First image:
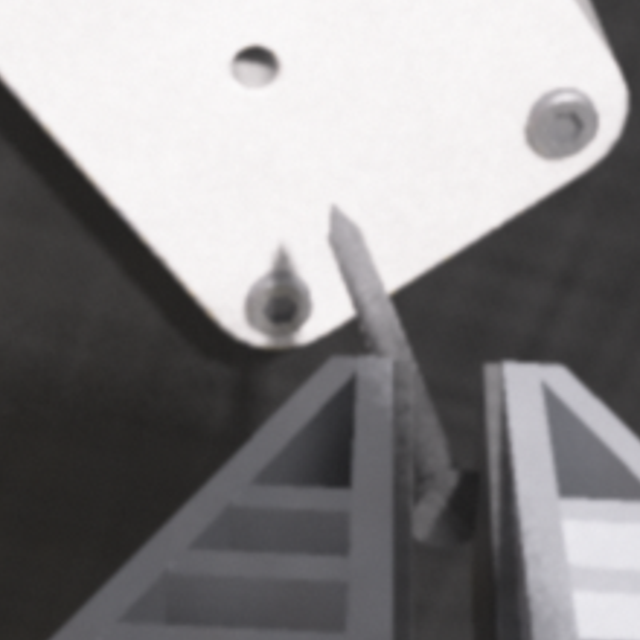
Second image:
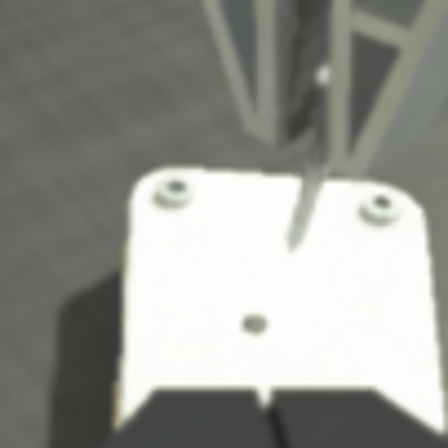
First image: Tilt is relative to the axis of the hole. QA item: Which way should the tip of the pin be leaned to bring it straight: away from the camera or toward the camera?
The tip should be leaned 7° away from the camera.

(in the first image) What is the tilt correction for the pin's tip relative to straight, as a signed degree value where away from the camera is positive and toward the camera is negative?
+7°

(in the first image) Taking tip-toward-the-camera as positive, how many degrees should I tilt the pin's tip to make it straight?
-7 degrees

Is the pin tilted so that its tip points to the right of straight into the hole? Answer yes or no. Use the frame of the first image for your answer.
no

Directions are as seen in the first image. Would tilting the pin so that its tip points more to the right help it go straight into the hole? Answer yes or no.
yes

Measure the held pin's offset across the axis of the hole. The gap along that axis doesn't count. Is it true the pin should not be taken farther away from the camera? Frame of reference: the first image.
Yes

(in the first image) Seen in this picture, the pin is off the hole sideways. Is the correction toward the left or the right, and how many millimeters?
Toward the left, 4 mm
